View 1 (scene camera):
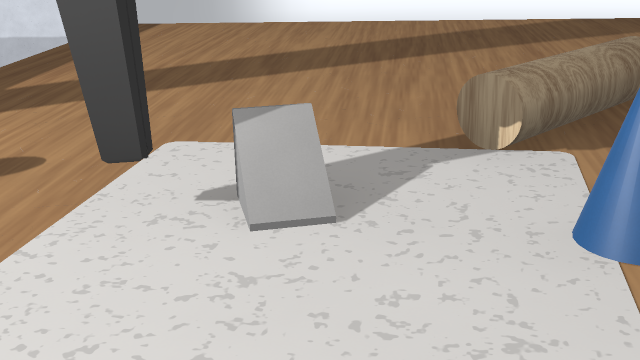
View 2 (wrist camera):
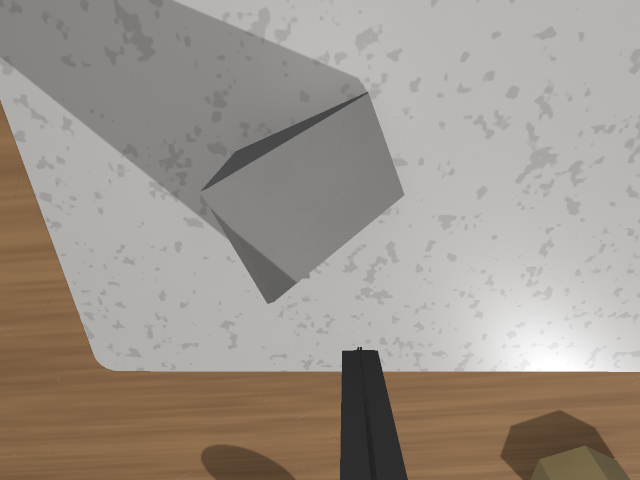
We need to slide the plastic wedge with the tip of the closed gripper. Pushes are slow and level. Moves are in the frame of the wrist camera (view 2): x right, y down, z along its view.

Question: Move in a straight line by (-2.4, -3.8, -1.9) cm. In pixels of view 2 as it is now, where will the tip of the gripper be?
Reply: (285, 256)

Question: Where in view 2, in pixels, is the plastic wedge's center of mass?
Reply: (300, 193)

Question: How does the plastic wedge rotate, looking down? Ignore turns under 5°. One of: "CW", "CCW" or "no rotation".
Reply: CW

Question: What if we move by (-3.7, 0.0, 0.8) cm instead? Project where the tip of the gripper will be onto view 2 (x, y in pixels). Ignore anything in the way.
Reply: (254, 356)

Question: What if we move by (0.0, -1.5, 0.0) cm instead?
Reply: (358, 319)

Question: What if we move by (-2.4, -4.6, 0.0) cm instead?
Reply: (290, 229)

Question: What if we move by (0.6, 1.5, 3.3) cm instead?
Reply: (364, 373)

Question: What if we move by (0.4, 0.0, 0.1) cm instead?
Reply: (368, 363)
